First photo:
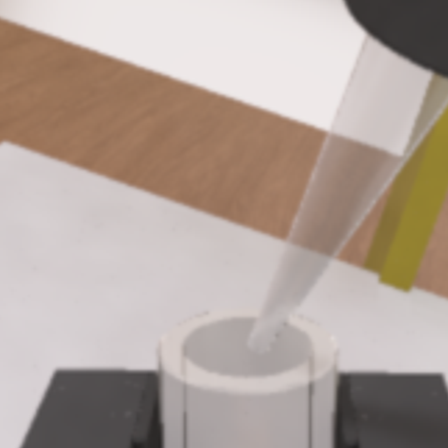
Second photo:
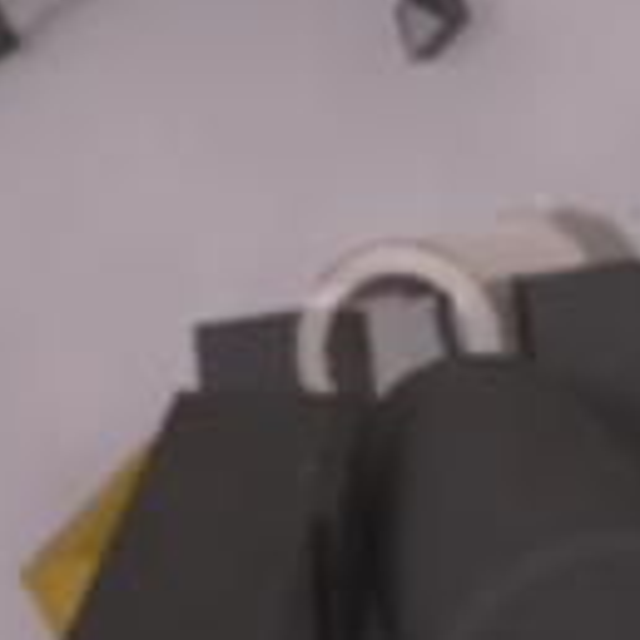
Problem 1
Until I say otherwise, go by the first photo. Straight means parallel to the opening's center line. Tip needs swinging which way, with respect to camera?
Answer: Toward the camera.

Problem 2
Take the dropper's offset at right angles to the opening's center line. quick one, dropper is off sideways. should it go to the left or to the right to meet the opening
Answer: to the left

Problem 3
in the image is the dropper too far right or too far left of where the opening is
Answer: too far right

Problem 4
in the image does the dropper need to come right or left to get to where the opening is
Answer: left

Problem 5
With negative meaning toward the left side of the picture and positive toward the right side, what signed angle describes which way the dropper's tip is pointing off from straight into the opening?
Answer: -23°

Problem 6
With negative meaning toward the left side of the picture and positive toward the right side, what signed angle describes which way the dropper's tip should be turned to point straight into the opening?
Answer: +23°

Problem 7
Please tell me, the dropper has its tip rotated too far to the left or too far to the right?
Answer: Too far to the left.

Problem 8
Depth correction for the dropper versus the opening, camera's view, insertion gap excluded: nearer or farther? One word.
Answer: farther

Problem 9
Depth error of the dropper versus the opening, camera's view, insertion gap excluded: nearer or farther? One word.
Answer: nearer
